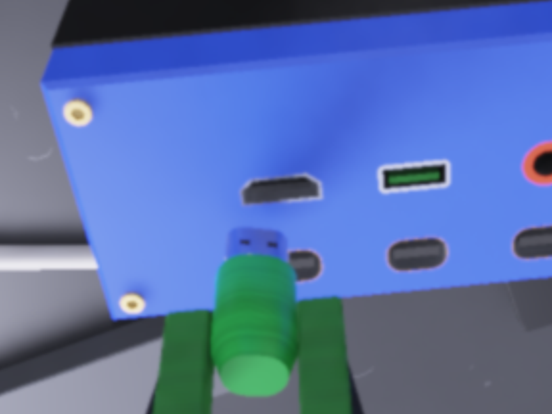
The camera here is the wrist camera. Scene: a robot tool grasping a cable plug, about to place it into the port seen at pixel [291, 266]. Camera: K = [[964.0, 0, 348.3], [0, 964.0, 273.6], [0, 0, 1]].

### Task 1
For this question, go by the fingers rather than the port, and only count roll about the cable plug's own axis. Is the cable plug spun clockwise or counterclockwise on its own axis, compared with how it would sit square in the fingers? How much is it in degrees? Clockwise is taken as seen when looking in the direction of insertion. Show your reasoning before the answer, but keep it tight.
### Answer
Across its tip, its midline runs from [225, 240] to [287, 246]
Square in the fingers, that would run from [226, 246] to [287, 240]
So it's rolled about 14° clockwise
Answer: Clockwise, 14°

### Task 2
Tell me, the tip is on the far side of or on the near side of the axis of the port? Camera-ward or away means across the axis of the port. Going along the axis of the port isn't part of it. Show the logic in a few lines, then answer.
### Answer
Tip at [256, 243], port at [291, 266]
Gap along the axis ≈ 6.1 mm
Pushed straight in, it lands at [257, 224]
Its miss has a component of 42.4 px to the near side
Scale that way ≈ 4.03 px/mm
Offset = 42.4 / 4.03 = 10.5 mm
Answer: Near side

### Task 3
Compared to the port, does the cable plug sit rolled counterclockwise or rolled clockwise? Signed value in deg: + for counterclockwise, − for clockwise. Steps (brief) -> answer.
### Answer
Across its tip, its midline runs from [225, 240] to [287, 246]
Matched to the port, that would run from [226, 246] to [287, 240]
So it's rolled about 14° clockwise
Answer: -14

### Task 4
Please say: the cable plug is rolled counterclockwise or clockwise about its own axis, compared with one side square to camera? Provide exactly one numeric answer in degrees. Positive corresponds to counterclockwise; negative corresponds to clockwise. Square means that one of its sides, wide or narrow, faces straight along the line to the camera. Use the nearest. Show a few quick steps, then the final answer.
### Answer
Across its tip, its midline runs from [225, 240] to [287, 246]
Square to the camera, that would run from [225, 242] to [287, 244]
So it's rolled about 5° clockwise
Answer: -5
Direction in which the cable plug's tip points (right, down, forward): [-0.06, -0.63, 0.78]
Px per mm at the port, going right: 5.0
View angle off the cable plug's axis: 37°
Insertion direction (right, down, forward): [-0.06, -0.63, 0.78]
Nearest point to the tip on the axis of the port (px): [292, 286]
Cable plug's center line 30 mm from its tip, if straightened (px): [254, 353]
